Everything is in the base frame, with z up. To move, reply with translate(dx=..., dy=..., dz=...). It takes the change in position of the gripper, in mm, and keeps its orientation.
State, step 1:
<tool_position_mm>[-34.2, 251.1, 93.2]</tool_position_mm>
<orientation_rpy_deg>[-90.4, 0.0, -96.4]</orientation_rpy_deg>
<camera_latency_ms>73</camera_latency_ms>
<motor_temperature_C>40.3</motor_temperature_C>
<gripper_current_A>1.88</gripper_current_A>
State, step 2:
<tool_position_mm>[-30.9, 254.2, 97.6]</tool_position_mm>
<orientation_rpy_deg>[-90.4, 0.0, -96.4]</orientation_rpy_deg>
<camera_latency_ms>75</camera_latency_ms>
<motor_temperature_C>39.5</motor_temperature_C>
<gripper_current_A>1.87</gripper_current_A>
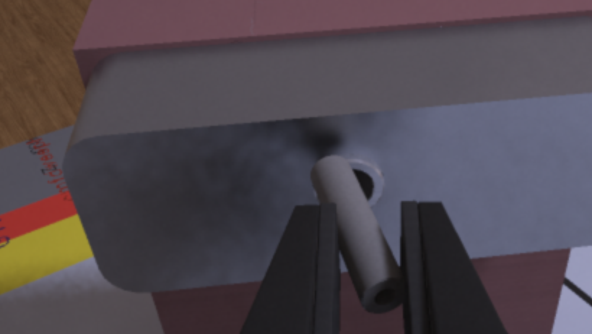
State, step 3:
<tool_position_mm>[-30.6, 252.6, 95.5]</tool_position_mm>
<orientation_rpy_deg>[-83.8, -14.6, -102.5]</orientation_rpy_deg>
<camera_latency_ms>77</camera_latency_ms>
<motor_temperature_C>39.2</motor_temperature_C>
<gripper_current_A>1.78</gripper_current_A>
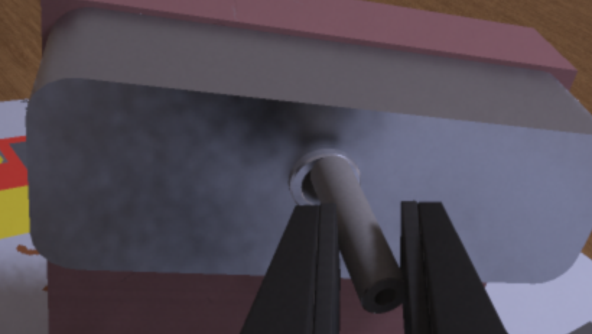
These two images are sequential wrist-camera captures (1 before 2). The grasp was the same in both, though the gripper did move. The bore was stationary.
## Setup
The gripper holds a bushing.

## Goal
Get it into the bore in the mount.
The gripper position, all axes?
[-30.6, 252.6, 95.5]
